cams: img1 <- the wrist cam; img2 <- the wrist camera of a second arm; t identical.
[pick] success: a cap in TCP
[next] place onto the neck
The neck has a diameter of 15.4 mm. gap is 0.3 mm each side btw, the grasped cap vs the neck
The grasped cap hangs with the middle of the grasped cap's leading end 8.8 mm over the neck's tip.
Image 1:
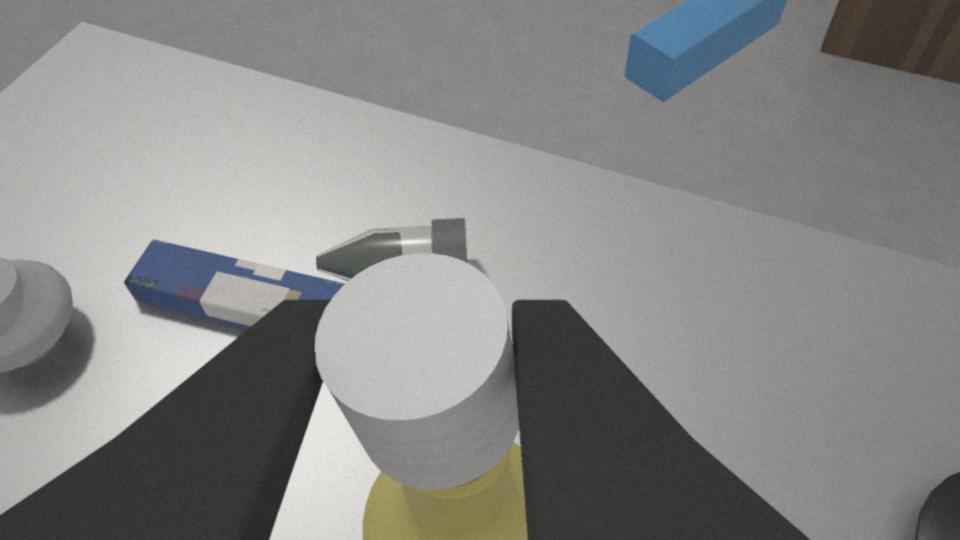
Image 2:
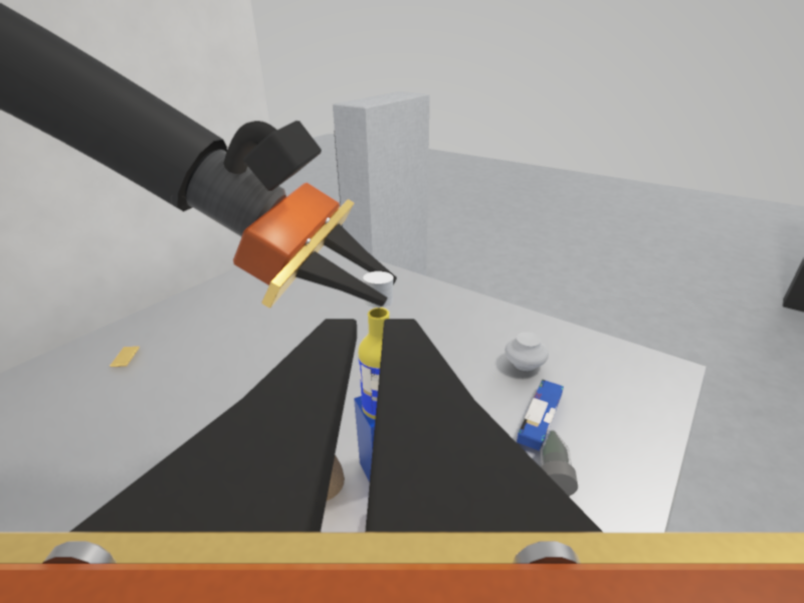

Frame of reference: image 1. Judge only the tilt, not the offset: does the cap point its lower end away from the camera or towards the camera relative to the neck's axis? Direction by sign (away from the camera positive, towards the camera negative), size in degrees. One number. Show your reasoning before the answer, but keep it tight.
If it were straight, the cap would be seen about 27° from end-on
It's seen about 29° from end-on
Its tail end leans 29 - 27 = 2° away from the camera, so its lower end points towards the camera
Answer: -2
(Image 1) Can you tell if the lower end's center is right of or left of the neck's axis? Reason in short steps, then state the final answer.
Lower end at (440, 409), neck at (451, 440)
Gap along the axis ≈ 8.8 mm
Pushed straight on, it lands at (444, 440)
Its miss has a component of 7.0 px left
Scale that way ≈ 7.74 px/mm
Offset = 7.0 / 7.74 = 0.9 mm
Answer: Left
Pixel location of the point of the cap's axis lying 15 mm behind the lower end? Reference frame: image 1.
(415, 345)
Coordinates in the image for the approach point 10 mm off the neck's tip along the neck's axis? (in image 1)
(447, 405)
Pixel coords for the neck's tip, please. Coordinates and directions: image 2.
(378, 313)
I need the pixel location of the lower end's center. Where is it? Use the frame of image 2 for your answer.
(378, 301)
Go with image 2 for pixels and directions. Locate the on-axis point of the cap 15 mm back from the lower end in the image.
(378, 281)
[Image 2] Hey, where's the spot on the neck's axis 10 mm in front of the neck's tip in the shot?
(377, 300)
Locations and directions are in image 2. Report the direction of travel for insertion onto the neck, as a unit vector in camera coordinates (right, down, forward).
[0.01, 0.85, 0.52]
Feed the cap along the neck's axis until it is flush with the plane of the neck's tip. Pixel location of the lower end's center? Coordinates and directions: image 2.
(378, 312)
